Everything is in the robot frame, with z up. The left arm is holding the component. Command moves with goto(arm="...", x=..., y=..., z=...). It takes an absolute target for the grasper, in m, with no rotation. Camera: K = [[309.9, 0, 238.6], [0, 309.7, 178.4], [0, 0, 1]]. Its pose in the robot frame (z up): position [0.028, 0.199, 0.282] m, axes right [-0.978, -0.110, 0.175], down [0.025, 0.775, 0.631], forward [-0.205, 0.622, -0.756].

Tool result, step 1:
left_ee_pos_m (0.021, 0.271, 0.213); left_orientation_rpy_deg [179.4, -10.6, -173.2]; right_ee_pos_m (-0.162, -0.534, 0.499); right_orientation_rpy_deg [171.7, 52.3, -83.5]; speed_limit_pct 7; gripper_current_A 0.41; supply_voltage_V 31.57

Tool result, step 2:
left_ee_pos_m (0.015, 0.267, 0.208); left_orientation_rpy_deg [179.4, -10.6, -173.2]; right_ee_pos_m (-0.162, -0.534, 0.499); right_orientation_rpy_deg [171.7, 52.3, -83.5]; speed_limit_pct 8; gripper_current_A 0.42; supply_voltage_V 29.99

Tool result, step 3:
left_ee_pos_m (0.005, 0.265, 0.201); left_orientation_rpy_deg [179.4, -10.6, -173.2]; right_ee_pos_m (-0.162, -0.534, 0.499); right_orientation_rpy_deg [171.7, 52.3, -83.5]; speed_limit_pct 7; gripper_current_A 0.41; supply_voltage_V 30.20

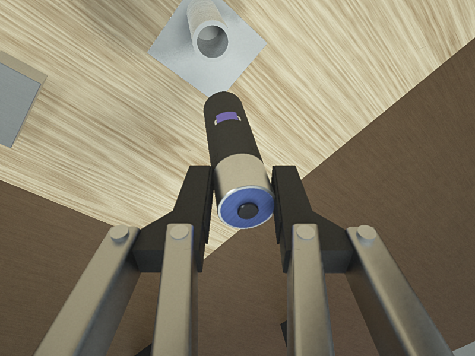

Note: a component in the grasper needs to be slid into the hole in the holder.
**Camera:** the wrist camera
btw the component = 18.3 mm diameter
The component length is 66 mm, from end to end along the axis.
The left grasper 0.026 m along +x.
goto(arm="left", x=0.031, y=0.265, z=0.201)
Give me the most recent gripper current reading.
0.41 A
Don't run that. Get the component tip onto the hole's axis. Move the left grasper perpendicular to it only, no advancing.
goto(arm="left", x=0.002, y=0.256, z=0.201)
